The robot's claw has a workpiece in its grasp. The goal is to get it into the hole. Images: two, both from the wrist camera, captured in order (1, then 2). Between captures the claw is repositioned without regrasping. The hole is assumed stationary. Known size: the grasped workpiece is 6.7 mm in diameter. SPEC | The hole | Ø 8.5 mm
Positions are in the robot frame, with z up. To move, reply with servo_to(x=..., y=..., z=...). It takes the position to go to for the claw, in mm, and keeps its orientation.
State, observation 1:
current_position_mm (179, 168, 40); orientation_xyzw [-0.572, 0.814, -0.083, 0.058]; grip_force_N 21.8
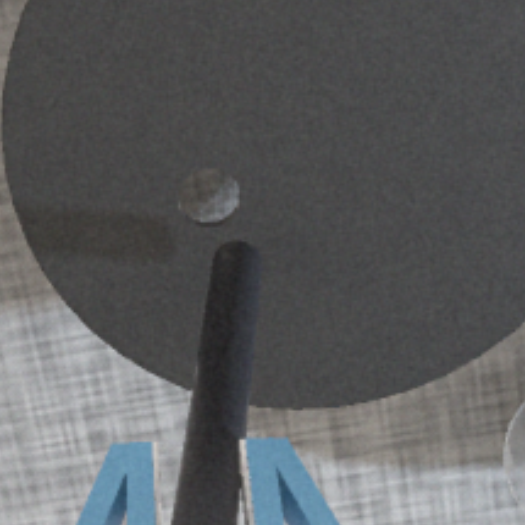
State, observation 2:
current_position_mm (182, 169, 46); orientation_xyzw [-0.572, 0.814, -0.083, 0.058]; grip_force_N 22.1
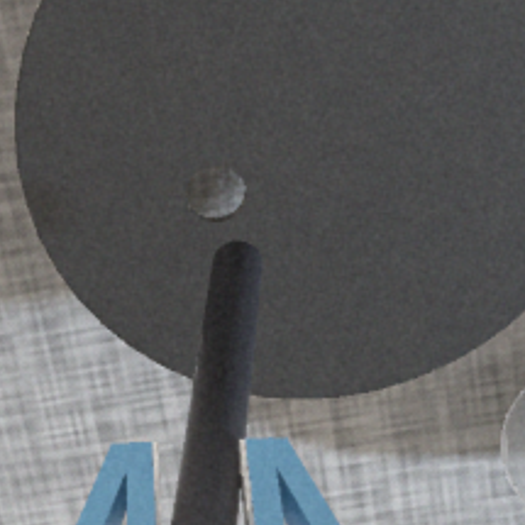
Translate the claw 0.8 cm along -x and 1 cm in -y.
servo_to(x=174, y=159, z=46)
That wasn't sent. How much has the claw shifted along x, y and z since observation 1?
(3, 1, 6)
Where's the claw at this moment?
(182, 169, 46)
